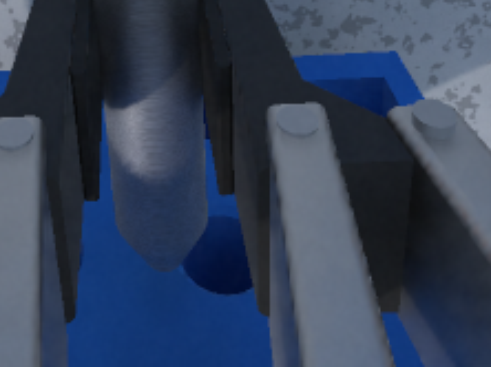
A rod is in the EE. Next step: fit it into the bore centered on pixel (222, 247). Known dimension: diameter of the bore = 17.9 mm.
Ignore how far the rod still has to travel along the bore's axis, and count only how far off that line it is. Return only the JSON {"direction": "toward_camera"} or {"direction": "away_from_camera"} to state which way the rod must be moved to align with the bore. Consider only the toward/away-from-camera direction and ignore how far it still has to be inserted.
{"direction": "away_from_camera"}
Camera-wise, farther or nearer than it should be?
Nearer
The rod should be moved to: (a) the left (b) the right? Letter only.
b
